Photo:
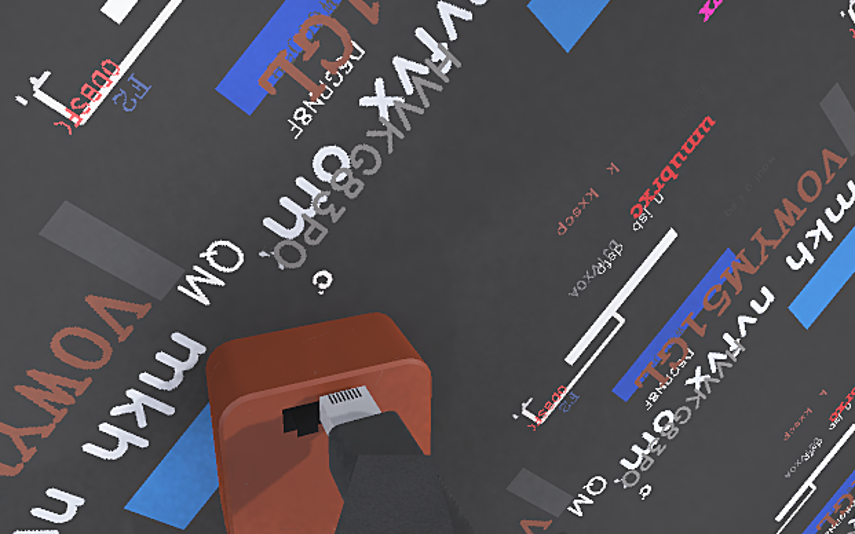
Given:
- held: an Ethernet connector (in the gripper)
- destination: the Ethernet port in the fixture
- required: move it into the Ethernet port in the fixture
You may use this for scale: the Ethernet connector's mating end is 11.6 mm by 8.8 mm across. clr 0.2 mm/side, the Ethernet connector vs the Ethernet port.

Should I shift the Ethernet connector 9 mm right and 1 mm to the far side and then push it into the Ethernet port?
Not yet. That move goes the wrong way. Shift the Ethernet connector 9 mm left and 1 mm to the far side. Then push it straight in.
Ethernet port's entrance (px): (307, 415)
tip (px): (342, 402)
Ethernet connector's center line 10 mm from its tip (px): (356, 427)
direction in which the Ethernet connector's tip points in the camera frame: [-0.39, -0.31, 0.87]
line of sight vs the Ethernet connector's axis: 40.2°
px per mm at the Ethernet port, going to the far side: 3.3
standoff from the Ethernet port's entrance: 3 mm
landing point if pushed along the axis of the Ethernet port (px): (339, 395)
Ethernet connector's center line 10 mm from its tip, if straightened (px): (355, 427)
